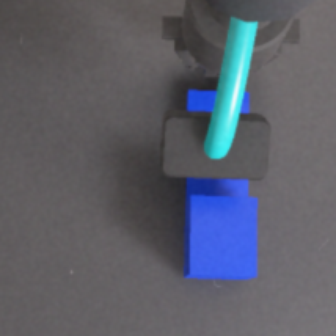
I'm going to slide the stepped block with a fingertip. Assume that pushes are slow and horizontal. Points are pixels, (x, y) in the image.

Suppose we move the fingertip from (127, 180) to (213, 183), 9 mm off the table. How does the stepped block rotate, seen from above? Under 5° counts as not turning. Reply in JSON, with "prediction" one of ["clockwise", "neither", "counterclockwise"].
{"prediction": "clockwise"}
